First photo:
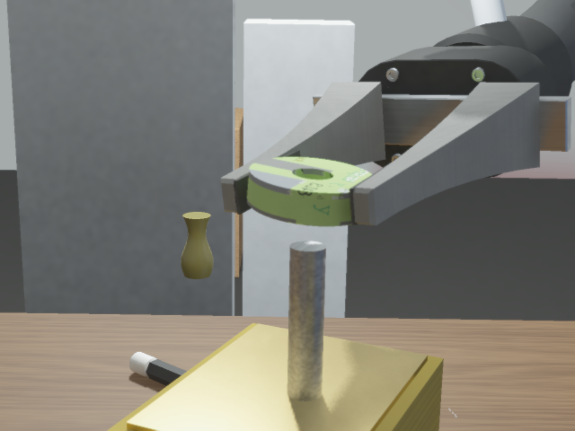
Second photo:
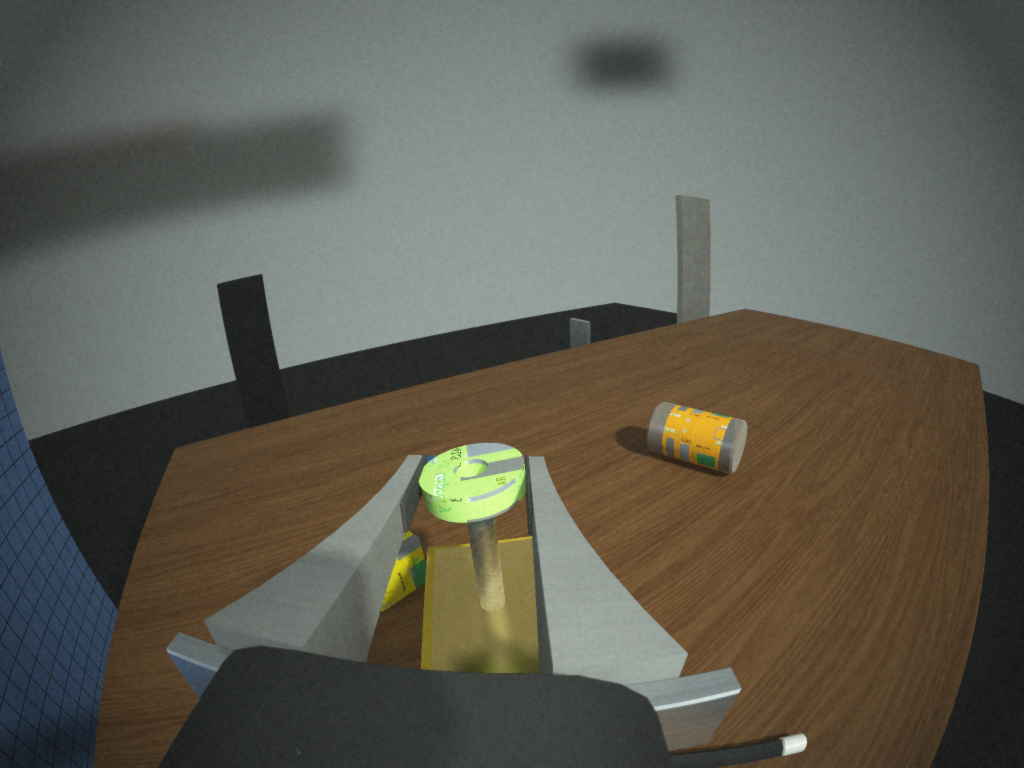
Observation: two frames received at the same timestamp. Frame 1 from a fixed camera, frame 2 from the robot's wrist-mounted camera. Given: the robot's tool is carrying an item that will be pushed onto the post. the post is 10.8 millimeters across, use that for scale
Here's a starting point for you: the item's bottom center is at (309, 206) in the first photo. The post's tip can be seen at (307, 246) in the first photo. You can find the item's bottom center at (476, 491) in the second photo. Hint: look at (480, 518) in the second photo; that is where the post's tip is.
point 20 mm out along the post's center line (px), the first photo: (309, 180)
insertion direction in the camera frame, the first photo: [-0.02, 0.97, 0.25]
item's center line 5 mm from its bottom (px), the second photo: (473, 479)
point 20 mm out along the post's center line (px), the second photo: (474, 472)
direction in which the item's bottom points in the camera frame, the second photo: [0.16, 0.93, 0.32]
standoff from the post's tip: 1.23 cm
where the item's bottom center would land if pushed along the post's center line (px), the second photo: (479, 518)
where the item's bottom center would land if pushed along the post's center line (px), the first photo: (308, 246)
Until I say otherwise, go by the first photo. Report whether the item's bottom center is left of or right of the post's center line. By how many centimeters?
right, 0.02 cm
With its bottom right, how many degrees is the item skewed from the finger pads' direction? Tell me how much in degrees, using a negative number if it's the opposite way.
-9
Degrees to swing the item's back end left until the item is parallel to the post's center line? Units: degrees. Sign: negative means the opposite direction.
4
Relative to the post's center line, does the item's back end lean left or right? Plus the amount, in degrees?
right, 4°
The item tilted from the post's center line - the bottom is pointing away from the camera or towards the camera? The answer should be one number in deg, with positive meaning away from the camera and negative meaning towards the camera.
3
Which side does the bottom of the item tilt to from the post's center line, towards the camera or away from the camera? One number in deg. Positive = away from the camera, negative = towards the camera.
3
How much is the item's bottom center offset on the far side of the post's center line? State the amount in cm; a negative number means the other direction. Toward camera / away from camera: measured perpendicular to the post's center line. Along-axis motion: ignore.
-0.01
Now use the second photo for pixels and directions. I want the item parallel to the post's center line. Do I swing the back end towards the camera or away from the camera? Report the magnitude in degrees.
towards, 2°
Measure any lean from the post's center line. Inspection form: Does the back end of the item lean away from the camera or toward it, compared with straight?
The back end leans 2° away from the camera.
